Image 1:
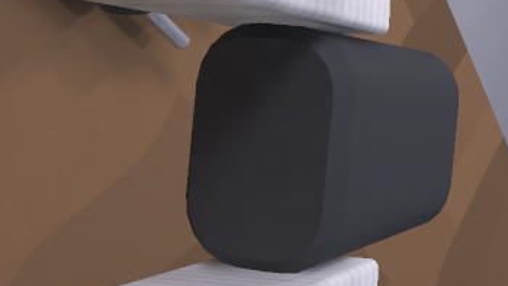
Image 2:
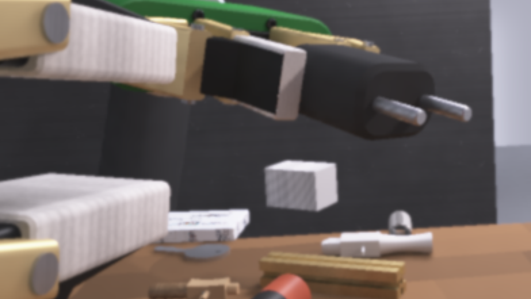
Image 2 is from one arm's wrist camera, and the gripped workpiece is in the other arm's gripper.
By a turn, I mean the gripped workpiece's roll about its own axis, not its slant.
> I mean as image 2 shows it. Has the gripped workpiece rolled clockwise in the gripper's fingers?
No
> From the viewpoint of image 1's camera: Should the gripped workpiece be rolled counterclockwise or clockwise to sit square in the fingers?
Counterclockwise
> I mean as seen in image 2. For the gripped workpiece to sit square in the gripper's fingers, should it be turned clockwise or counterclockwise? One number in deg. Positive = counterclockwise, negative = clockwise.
-3
